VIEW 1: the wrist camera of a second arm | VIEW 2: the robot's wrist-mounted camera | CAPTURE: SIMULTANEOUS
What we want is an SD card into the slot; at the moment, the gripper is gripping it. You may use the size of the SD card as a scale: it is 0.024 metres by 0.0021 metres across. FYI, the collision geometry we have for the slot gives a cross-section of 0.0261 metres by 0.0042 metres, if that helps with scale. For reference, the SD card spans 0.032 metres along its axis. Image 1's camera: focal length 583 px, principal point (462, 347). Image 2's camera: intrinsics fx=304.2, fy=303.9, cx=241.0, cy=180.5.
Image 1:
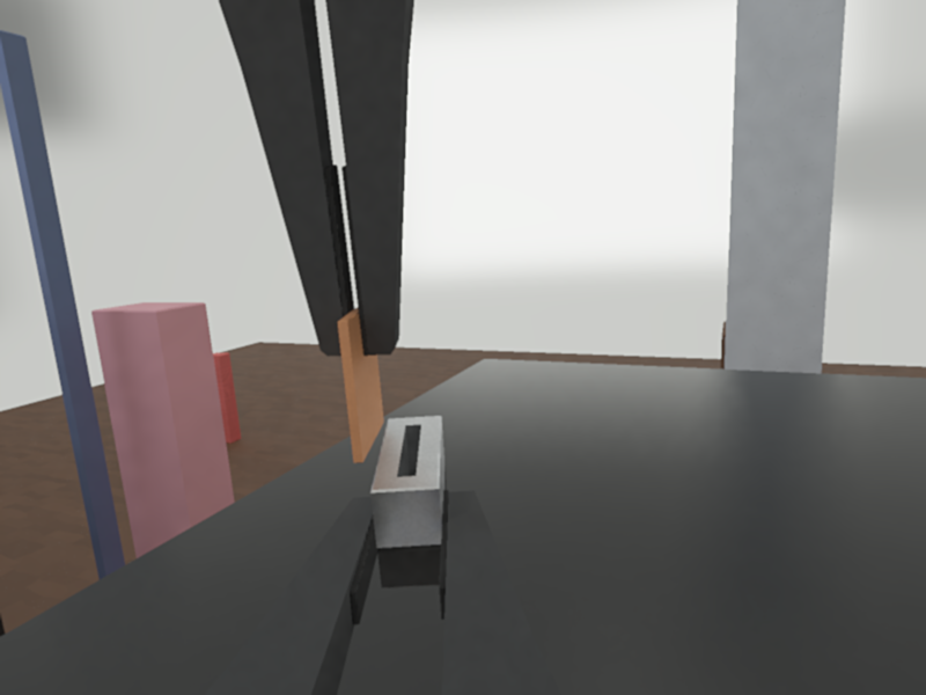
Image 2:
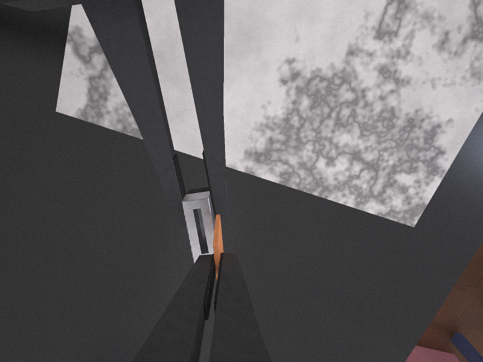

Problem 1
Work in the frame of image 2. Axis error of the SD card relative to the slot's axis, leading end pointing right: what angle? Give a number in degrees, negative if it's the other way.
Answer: -1
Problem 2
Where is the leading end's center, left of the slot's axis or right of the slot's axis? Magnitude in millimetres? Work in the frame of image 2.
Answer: 10.3 mm right
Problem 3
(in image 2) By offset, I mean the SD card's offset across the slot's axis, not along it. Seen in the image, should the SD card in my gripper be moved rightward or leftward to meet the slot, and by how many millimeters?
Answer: Leftward, 10.3 mm
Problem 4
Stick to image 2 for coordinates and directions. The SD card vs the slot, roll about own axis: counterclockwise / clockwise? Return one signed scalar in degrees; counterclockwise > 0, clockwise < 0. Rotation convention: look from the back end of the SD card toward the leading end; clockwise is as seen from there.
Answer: -5
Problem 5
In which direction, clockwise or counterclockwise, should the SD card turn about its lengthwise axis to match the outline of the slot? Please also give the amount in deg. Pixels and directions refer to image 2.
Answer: 5 degrees counterclockwise
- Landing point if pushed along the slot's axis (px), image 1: (370, 444)
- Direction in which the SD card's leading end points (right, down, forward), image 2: [-0.04, -0.29, 0.96]
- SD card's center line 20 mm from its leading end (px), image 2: (218, 254)
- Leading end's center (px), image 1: (370, 441)
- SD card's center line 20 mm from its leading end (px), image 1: (361, 361)
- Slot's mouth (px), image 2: (201, 231)
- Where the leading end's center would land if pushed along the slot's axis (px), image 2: (220, 234)
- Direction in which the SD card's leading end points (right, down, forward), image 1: [0.06, 0.97, 0.24]
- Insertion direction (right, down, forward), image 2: [-0.02, -0.23, 0.97]
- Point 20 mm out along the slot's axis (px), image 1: (403, 368)
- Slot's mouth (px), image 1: (410, 448)
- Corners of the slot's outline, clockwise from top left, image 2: (192, 209), (200, 208), (208, 253), (201, 254)
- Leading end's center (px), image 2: (219, 235)
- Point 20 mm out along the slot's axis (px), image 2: (196, 248)
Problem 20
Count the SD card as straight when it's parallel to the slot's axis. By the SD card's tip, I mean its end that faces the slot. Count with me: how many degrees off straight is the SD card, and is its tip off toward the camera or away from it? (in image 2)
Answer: 3 degrees, toward the camera.
